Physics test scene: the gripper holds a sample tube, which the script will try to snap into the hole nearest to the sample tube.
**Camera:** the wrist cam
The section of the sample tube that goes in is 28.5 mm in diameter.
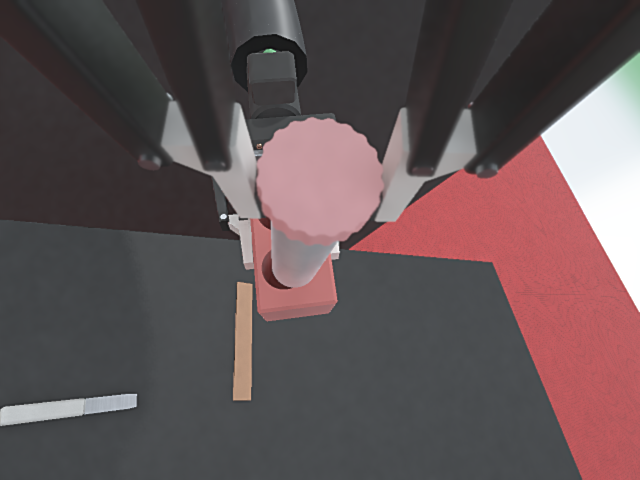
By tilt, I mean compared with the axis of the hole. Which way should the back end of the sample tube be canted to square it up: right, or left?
It should be canted left.
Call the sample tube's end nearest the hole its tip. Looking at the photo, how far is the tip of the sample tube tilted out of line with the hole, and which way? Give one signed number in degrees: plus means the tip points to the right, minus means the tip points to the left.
-3°
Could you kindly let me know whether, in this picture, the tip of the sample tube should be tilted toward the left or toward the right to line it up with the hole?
The tip should be tilted toward the right.
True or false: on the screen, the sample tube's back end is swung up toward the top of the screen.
False
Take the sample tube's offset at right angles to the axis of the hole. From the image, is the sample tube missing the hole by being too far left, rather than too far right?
No
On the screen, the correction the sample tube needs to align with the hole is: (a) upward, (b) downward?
(a) upward
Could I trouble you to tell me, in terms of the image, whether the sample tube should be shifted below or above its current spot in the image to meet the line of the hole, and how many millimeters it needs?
Above, 3.1 mm
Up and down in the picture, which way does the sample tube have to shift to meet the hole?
Up
